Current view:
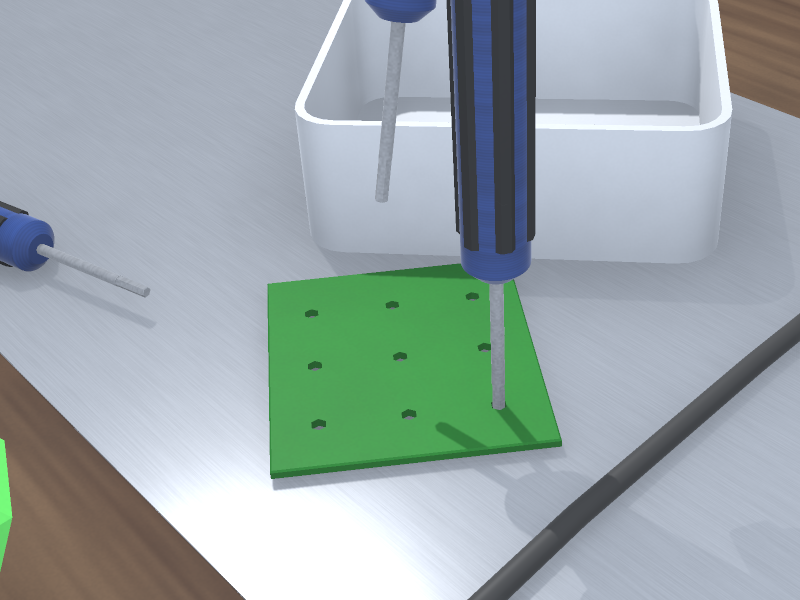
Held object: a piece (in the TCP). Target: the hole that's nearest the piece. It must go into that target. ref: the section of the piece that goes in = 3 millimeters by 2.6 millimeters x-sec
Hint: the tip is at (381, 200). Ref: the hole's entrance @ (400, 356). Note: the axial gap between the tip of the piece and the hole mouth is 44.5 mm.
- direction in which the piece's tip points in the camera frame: [-0.10, 0.90, 0.43]
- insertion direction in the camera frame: [0.06, 0.80, 0.59]
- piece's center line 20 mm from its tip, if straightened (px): (374, 119)
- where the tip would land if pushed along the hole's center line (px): (394, 357)
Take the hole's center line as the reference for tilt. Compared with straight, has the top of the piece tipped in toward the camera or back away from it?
It has tipped 10 degrees back away from the camera.
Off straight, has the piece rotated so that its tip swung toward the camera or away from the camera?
Toward the camera
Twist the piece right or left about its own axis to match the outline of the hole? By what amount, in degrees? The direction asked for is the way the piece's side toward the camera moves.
Hard to tell from this view: probably between 9 deg left and 21 deg right. I'd look again from closer, or from another side.
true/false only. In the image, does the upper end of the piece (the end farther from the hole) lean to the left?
false
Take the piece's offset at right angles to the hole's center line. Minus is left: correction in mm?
1.4 mm
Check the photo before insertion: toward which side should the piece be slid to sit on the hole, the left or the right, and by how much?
The right, 1.4 mm
